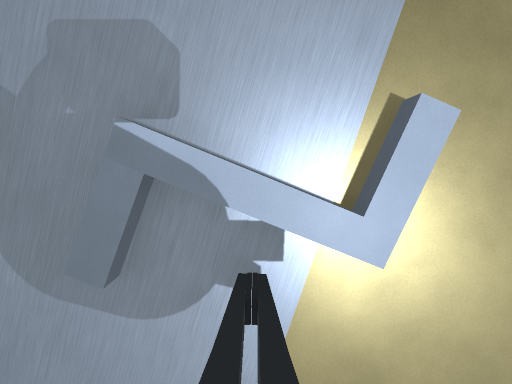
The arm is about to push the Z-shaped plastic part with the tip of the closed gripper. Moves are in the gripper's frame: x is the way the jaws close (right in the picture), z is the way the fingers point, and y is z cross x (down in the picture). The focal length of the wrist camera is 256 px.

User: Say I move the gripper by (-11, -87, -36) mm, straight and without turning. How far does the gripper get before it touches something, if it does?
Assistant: All the way

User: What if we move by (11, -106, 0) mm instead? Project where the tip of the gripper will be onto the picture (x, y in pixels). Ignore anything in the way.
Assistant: (284, 43)

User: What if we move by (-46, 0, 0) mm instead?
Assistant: (153, 281)

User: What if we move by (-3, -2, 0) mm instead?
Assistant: (245, 279)

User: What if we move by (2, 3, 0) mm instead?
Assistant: (255, 290)

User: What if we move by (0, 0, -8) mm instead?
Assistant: (251, 291)

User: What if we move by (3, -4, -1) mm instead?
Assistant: (259, 275)

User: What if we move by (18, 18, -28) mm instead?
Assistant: (299, 366)
